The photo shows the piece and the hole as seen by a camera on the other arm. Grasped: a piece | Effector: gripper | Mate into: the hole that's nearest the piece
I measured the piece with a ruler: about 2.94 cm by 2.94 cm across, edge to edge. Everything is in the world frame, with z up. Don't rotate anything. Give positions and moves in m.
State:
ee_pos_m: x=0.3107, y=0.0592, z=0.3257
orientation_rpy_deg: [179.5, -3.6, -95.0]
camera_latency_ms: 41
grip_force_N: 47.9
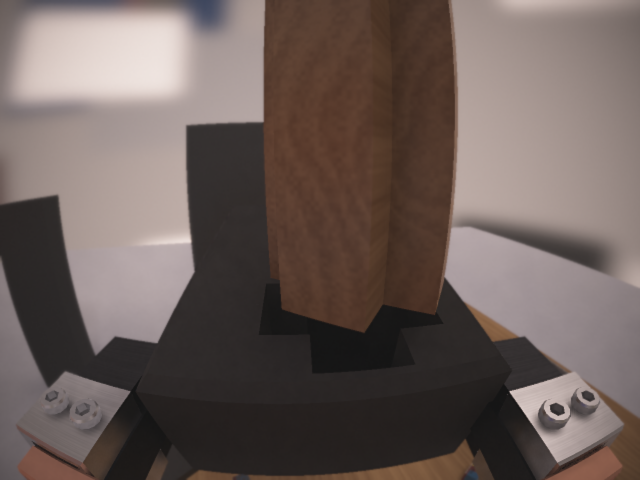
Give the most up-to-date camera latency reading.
41 ms
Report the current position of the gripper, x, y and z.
x=0.3107, y=0.0592, z=0.3257
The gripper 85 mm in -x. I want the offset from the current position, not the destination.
x=-0.0850, y=0.0000, z=0.0000
